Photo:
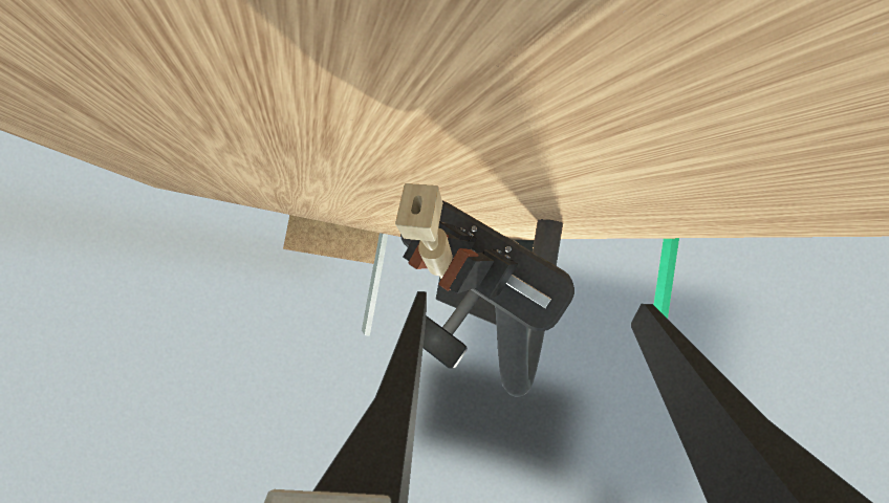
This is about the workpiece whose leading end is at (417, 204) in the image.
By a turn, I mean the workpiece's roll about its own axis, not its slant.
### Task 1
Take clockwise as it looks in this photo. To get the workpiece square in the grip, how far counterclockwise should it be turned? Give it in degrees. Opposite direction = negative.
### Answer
-27

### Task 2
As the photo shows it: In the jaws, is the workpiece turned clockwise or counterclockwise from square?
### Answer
counterclockwise

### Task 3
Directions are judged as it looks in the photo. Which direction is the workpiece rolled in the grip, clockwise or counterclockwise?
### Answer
counterclockwise

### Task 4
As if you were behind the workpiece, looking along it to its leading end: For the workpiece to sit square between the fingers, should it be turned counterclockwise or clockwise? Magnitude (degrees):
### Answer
counterclockwise, 27°
